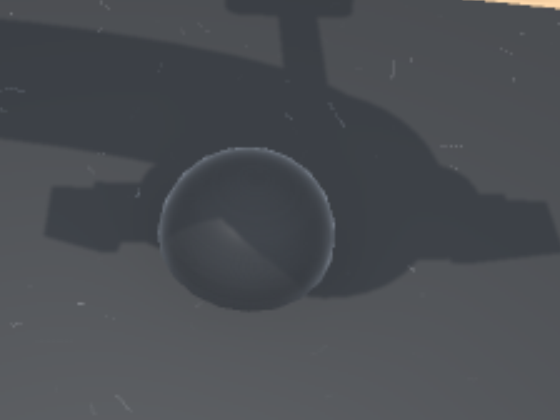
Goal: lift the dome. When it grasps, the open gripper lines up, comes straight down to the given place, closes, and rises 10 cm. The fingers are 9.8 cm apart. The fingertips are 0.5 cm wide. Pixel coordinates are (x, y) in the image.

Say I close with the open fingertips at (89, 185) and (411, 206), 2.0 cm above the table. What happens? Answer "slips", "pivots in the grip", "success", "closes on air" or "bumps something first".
slips
